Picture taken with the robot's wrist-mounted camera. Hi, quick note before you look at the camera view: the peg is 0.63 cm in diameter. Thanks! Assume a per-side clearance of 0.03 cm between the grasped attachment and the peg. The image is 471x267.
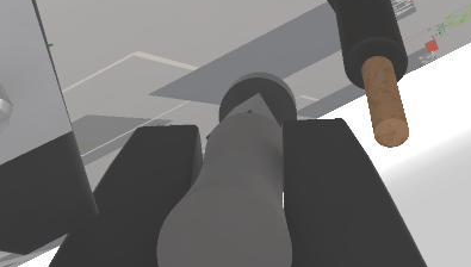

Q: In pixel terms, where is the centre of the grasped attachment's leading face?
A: (259, 108)

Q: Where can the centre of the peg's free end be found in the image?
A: (392, 138)

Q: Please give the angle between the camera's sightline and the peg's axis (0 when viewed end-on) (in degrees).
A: 38°

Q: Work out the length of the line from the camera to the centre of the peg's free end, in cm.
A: 14.4 cm

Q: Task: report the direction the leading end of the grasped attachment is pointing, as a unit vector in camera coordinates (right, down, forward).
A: [0.04, -0.05, 1.00]

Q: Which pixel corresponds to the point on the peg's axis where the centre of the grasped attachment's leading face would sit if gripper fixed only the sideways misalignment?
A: (395, 147)

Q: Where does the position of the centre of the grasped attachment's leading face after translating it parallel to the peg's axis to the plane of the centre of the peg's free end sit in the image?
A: (259, 99)

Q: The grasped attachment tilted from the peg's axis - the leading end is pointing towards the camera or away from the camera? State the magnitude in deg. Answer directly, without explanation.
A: away, 26°

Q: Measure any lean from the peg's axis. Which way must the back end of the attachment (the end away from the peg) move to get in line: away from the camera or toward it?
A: Away from the camera

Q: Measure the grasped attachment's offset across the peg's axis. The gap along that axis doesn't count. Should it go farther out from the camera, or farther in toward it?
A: Farther out from the camera, 11.0 mm.

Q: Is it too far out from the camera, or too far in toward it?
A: Too far in toward the camera, 11.0 mm.

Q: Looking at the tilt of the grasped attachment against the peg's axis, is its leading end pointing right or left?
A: left
